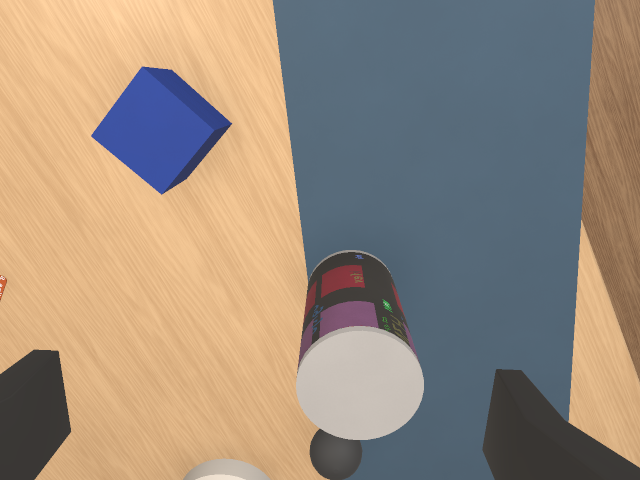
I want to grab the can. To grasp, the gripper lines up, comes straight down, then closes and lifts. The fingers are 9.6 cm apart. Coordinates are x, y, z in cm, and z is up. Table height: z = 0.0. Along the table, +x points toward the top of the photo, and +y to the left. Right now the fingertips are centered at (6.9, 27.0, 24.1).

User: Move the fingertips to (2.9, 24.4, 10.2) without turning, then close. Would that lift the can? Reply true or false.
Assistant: false
